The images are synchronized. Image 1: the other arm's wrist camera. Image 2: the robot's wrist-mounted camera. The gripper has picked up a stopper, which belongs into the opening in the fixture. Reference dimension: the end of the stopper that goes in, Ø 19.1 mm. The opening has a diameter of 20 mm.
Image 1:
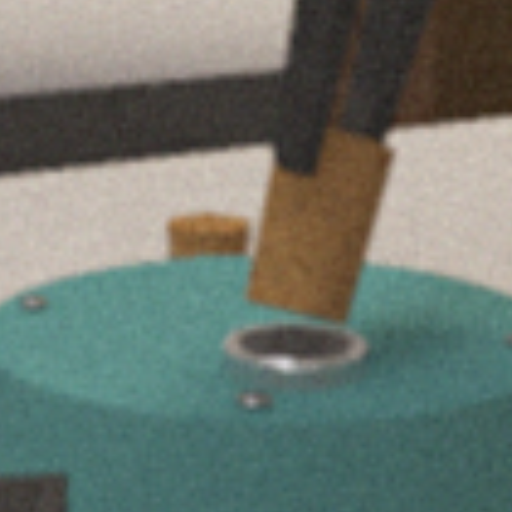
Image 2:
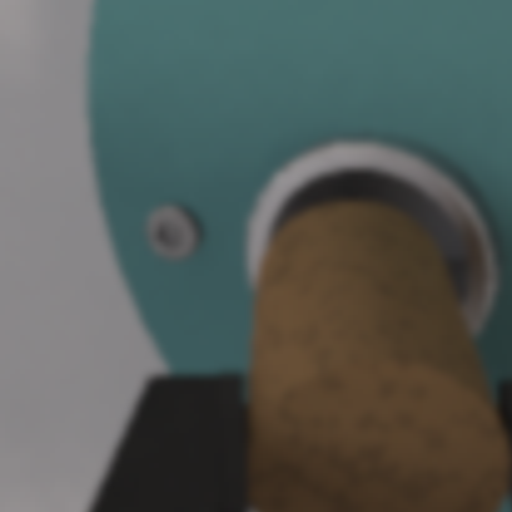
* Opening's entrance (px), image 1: (295, 342)
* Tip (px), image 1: (295, 312)
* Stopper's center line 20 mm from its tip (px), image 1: (323, 196)
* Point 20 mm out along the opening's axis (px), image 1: (297, 225)
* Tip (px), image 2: (351, 285)
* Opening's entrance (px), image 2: (365, 267)
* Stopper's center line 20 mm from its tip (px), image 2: (367, 402)
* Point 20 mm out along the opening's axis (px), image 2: (301, 348)
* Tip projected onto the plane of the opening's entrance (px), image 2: (366, 266)
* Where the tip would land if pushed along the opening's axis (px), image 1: (294, 342)

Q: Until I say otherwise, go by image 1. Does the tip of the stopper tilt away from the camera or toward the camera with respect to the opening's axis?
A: Toward

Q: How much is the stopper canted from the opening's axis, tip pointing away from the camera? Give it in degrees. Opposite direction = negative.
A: -17.1

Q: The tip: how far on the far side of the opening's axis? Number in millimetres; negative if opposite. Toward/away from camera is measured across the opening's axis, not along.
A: 0.1

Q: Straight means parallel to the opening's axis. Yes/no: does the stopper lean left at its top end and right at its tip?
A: no
